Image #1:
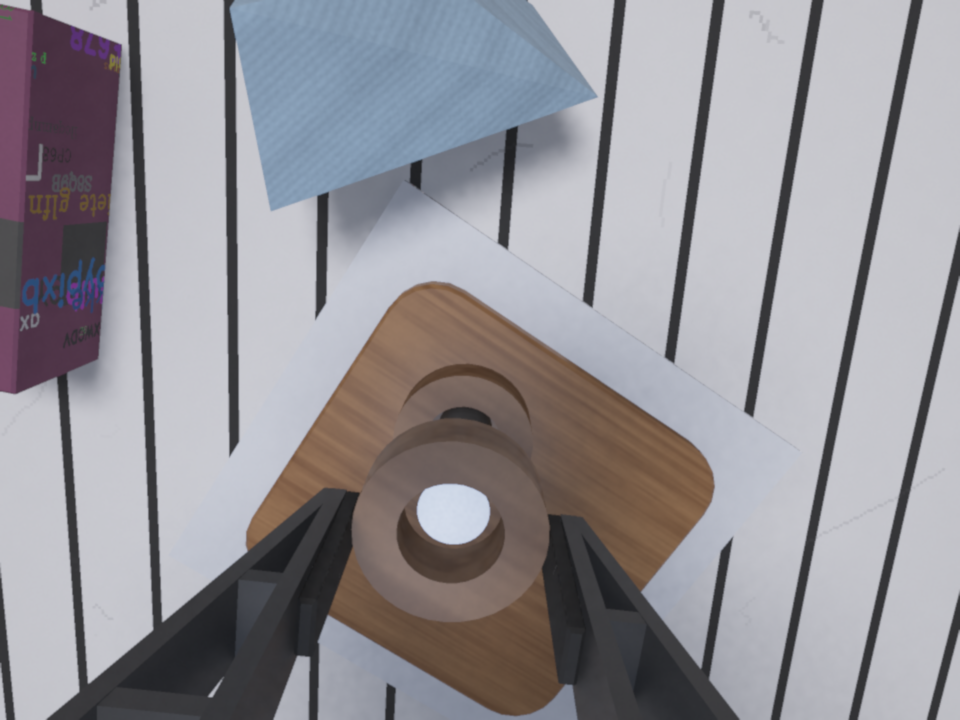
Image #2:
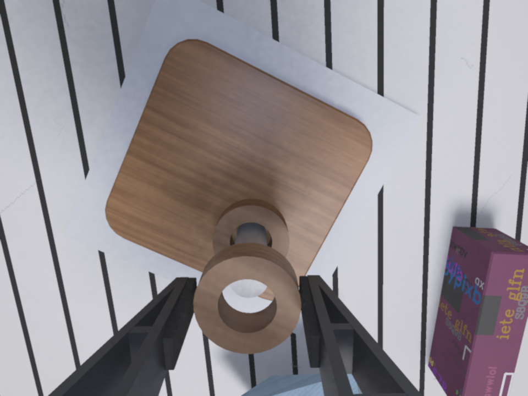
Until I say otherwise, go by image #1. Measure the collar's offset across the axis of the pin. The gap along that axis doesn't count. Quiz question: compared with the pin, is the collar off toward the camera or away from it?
Toward it
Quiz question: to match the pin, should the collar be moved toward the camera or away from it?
Away from it
